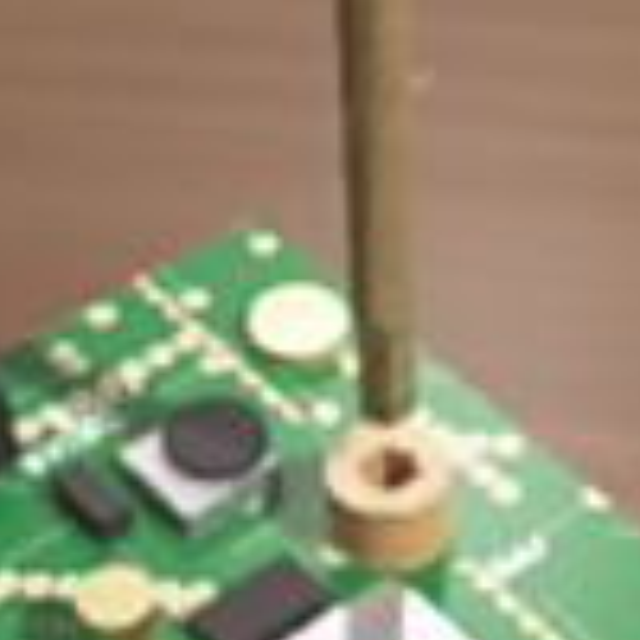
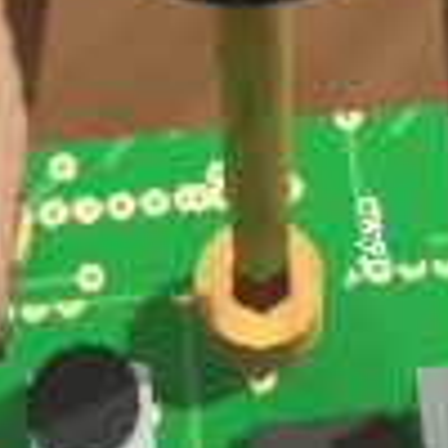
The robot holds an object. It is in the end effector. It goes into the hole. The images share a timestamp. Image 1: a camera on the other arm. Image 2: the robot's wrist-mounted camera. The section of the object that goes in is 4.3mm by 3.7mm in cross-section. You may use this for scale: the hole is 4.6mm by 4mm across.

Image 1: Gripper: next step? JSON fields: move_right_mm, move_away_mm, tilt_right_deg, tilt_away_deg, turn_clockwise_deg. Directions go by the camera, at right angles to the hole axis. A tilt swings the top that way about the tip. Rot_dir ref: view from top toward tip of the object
{"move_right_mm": 0.0, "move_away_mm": 0.1, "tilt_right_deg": 0, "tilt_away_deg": 0, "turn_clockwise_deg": 0}
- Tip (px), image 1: [386, 410]
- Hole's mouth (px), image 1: [387, 466]
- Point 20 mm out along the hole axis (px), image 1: [380, 252]
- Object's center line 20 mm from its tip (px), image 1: [378, 183]
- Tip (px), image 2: [260, 252]
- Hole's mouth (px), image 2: [259, 281]
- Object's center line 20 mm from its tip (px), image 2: [256, 137]
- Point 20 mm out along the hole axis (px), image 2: [255, 172]
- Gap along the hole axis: 5.8 mm
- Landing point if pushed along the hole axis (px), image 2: [261, 281]
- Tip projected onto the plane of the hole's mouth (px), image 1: [388, 467]
